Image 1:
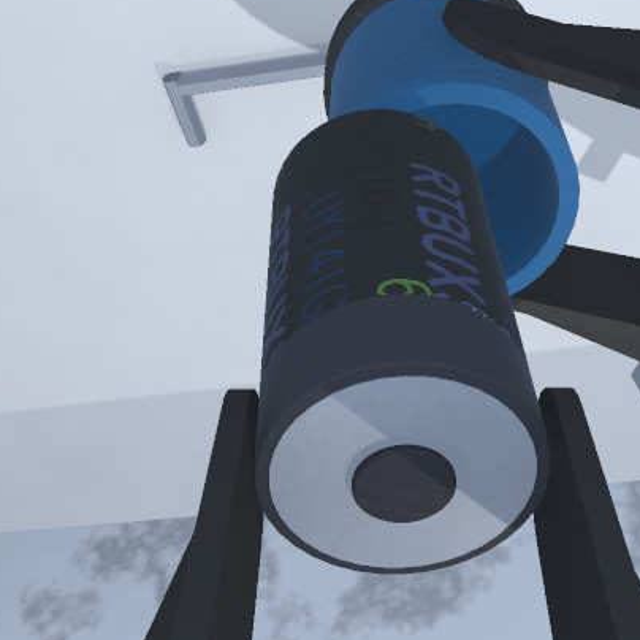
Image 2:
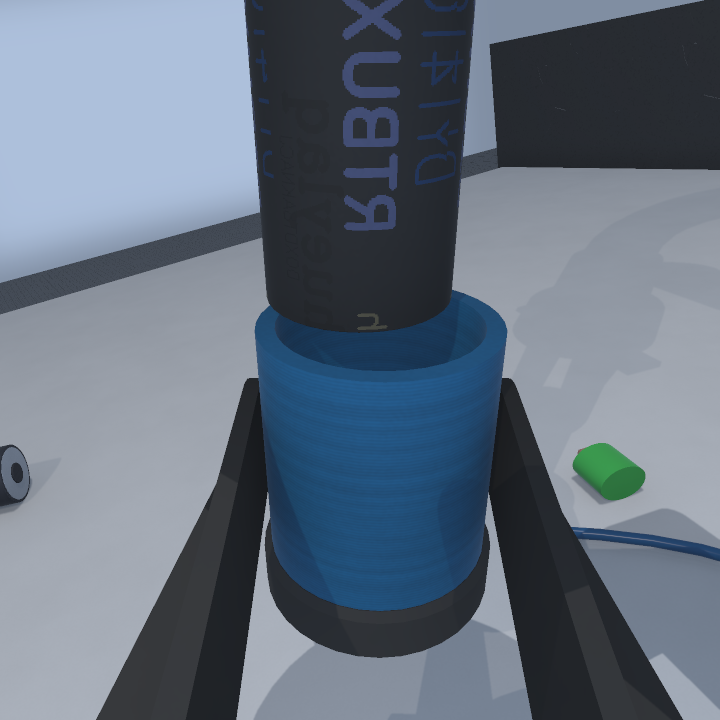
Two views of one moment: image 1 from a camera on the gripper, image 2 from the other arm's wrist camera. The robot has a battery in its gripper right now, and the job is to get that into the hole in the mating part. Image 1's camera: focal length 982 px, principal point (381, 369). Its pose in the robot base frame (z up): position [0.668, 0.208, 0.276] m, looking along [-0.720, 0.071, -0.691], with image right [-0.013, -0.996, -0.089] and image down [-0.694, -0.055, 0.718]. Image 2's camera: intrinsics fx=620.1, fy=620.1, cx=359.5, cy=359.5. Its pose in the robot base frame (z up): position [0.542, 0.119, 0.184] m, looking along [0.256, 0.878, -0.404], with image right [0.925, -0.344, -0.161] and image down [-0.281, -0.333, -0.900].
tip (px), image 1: (377, 205)
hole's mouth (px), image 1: (451, 206)
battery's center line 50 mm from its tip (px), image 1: (397, 414)
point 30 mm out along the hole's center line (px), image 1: (466, 314)
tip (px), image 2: (359, 293)
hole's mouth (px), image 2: (380, 321)
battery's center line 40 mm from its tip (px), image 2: (359, 44)
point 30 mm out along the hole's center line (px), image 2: (383, 128)
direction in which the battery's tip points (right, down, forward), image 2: [0.00, 0.87, 0.49]
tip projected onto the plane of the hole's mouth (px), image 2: (359, 296)
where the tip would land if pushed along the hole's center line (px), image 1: (377, 203)
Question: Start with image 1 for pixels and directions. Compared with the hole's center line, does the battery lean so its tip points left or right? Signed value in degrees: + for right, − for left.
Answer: -2
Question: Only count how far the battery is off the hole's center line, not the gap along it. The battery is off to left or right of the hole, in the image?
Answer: Left
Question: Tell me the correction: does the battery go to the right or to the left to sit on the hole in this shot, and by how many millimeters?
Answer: To the right, 11.7 millimeters
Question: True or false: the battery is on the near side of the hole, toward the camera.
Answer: True
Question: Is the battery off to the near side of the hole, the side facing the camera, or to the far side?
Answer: near
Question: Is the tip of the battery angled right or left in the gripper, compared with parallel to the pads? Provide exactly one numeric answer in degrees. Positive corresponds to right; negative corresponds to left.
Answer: -2
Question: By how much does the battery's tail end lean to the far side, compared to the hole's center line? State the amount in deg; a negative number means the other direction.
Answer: 1
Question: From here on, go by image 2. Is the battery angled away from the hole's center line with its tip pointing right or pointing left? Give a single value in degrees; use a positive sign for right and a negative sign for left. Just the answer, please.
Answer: 0
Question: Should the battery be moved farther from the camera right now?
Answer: No
